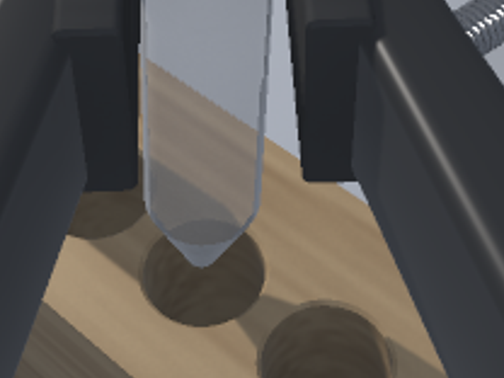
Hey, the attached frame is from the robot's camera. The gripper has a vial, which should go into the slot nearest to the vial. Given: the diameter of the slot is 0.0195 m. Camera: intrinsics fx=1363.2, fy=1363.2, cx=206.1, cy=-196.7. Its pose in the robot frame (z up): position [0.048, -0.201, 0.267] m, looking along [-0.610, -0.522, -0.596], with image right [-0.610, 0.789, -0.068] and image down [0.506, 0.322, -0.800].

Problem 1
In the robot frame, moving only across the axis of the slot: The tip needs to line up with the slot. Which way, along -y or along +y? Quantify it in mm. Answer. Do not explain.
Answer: -y, 0.6 mm
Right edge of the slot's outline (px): [264, 260]
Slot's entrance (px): [203, 268]

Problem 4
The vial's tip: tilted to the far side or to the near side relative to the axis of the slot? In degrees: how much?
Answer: Far side, 2°
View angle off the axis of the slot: 35°

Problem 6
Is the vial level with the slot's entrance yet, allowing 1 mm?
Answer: No

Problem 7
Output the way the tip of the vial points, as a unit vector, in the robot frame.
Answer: [0.02, -0.08, -1.00]

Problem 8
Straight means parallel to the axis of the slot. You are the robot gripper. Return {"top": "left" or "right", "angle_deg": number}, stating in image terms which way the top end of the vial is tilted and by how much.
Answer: {"top": "right", "angle_deg": 4}

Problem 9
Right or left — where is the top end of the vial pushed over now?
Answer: It is pushed over to the right.

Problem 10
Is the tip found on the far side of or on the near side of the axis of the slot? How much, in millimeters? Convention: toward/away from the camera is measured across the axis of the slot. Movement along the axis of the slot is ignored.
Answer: Near side, 1.0 mm

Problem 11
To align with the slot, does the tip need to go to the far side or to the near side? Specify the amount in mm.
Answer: Far side, 1.0 mm
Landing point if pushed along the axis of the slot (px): [203, 274]
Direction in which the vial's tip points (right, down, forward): [-0.01, 0.78, 0.62]
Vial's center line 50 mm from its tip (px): [205, 37]
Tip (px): [201, 254]

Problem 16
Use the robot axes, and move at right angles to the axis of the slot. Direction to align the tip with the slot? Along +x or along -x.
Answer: -x

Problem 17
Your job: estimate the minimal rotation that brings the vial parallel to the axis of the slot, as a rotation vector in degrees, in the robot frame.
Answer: [5, 1, 0]
